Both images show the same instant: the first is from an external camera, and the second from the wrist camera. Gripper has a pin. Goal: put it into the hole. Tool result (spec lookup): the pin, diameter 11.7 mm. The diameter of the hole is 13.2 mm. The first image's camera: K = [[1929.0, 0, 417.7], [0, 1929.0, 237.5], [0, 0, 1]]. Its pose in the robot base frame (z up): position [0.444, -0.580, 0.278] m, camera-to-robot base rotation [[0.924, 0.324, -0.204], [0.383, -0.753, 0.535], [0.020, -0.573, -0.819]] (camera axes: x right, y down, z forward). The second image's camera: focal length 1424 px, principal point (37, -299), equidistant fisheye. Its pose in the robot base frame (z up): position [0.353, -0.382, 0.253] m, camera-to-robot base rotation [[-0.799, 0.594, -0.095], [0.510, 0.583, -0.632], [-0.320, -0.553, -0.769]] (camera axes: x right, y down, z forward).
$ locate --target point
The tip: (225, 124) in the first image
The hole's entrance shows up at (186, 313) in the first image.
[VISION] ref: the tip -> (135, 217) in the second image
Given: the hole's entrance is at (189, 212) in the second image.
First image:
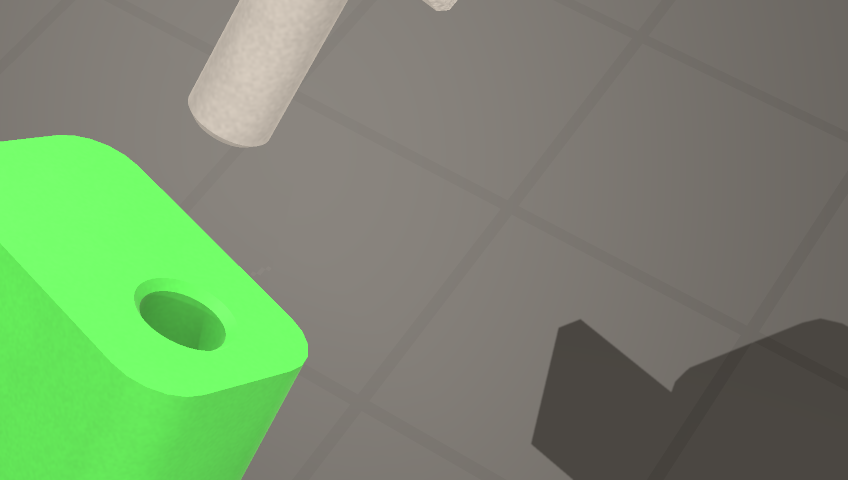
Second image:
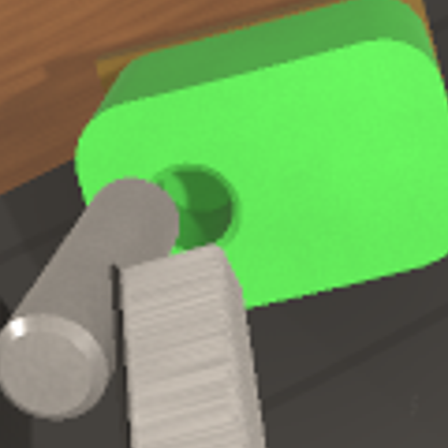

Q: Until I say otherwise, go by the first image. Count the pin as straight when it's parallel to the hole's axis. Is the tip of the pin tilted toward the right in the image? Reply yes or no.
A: no
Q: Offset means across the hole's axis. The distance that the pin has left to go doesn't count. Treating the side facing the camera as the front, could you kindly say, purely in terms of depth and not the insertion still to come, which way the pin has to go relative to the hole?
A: Toward the back
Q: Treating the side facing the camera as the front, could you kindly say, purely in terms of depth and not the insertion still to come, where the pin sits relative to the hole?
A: In front of it
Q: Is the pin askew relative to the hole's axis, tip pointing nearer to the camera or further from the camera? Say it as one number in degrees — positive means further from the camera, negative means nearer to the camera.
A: 2
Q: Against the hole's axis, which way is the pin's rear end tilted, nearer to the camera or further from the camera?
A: nearer
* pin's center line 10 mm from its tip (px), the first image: (258, 63)
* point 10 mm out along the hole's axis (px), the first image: (213, 259)
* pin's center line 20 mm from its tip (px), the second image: (101, 277)
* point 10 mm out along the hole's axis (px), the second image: (181, 235)
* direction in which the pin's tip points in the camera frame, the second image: [0.25, 0.01, 0.97]
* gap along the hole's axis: 35 mm
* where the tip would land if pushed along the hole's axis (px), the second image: (167, 142)
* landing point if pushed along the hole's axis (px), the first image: (127, 328)
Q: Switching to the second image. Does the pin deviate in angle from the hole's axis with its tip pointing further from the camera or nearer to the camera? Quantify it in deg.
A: 2° nearer
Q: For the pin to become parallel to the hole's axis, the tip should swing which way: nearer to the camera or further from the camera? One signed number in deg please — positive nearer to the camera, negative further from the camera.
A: -2
